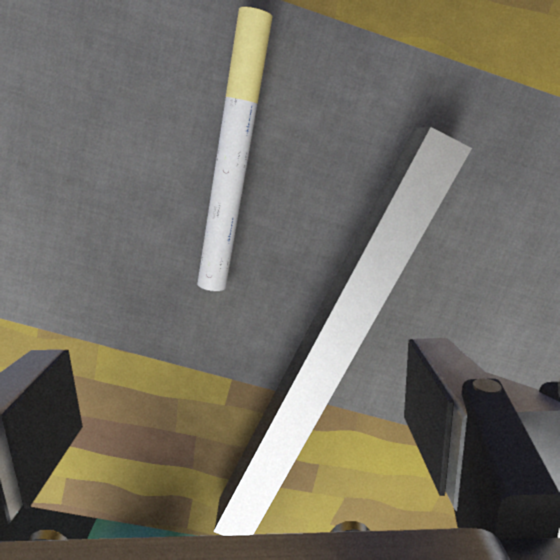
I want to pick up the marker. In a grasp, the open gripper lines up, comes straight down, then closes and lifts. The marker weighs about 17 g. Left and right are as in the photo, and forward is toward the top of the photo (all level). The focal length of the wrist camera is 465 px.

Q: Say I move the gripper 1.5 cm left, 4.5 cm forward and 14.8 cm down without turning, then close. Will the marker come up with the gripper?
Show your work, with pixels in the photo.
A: Open fingertips: [153, 158] and [306, 153]
Their height above the table: 1.3 cm
Way in: clear.
The fingers overlap it by 0.3 cm from their tips.
They meet a corner or a slope.
That's too steep for friction to hold.
Answer: No.

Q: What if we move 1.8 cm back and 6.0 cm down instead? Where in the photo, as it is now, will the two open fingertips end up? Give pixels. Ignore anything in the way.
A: [148, 346] and [358, 340]

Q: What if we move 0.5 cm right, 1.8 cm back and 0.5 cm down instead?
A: [114, 441] and [416, 432]

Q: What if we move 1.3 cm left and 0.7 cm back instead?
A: [27, 413] and [351, 404]

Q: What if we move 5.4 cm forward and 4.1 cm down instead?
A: [110, 147] and [382, 139]

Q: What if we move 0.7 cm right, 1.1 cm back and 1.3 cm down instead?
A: [126, 399] and [415, 390]

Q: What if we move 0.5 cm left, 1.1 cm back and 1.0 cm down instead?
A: [77, 404] and [372, 395]

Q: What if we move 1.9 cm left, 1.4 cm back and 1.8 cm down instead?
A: [40, 398] and [316, 390]

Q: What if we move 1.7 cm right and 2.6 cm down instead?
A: [173, 339] and [441, 331]
